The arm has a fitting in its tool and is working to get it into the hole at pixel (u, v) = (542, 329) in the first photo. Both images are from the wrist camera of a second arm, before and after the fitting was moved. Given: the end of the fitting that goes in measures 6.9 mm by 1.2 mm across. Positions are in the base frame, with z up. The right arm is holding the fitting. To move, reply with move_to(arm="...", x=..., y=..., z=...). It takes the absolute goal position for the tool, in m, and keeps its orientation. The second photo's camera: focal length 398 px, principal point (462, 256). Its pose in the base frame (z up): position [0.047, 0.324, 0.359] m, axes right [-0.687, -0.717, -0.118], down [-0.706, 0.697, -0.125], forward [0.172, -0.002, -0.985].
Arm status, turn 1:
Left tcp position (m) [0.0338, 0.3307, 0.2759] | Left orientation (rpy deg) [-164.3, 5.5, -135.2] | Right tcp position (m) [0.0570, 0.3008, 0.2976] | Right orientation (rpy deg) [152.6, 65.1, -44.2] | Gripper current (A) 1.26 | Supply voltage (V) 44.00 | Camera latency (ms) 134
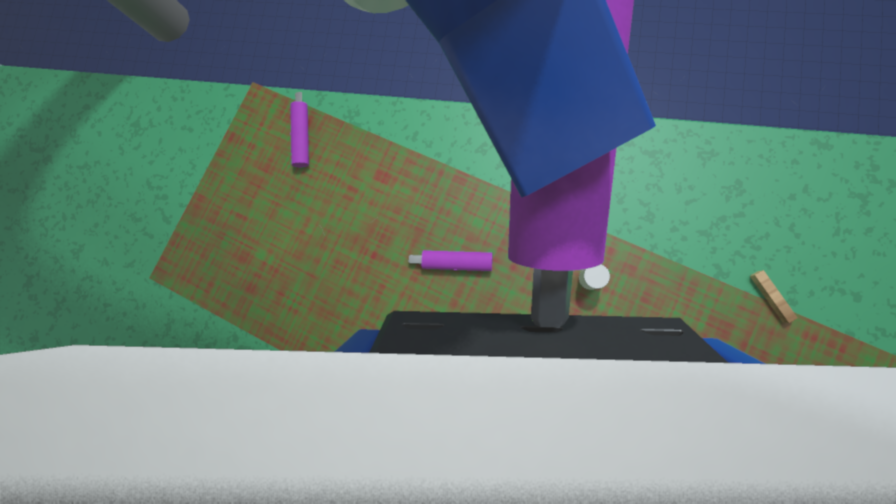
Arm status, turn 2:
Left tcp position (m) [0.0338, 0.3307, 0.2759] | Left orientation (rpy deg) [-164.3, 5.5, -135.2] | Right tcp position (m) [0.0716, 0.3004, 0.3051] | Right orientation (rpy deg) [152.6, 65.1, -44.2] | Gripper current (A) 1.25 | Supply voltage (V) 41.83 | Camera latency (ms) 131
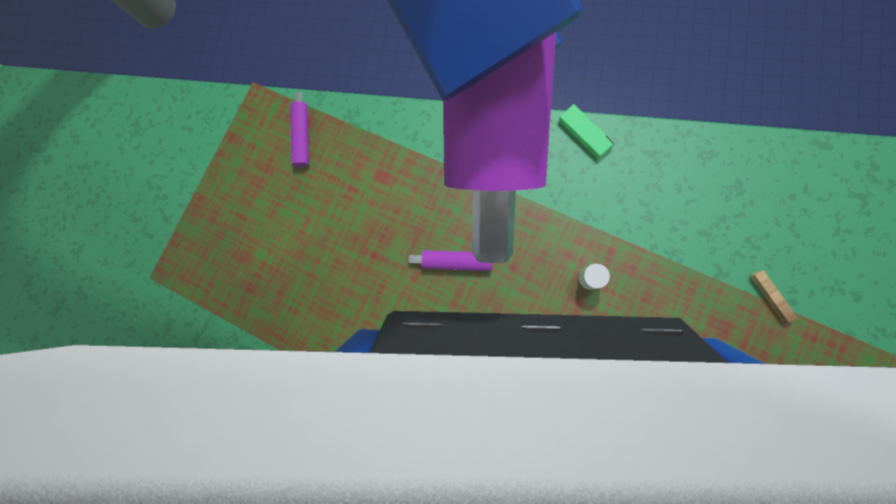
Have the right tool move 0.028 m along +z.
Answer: move_to(arm="right", x=0.0716, y=0.3004, z=0.3331)

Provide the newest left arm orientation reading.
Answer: [-164.3, 5.5, -135.2]
